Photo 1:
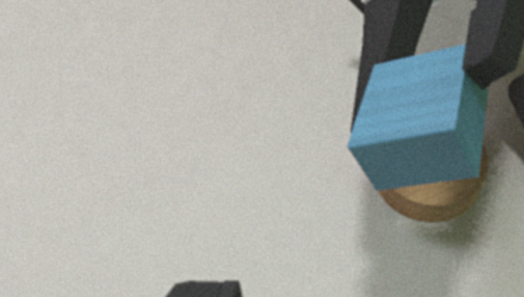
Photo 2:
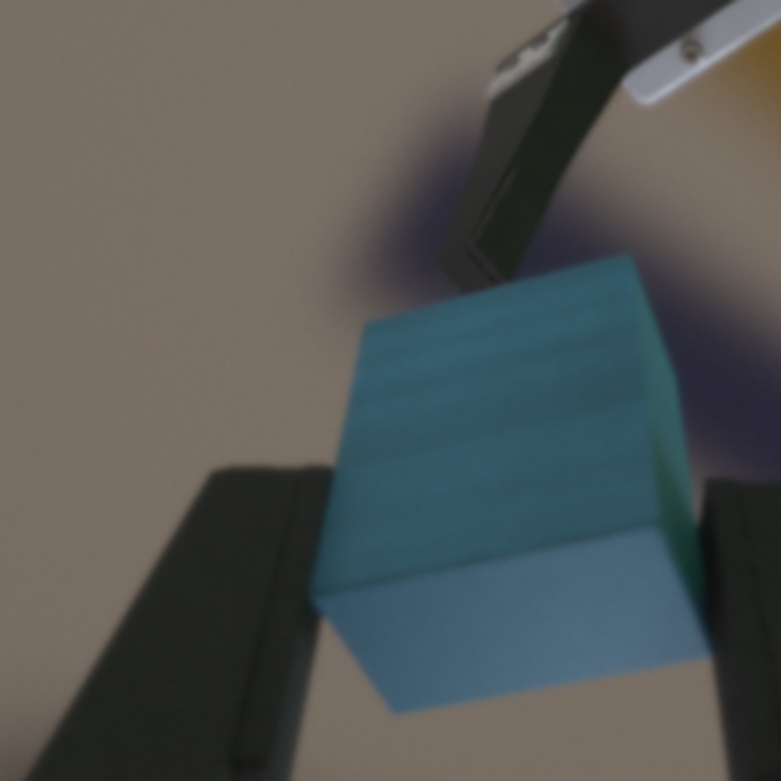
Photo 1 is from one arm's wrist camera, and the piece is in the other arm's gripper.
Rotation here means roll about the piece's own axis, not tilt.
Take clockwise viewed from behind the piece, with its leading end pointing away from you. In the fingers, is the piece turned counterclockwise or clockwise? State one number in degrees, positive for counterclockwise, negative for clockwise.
20

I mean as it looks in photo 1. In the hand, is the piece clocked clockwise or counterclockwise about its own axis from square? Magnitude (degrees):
clockwise, 20 degrees

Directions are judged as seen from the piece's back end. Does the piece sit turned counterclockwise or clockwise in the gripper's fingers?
counterclockwise
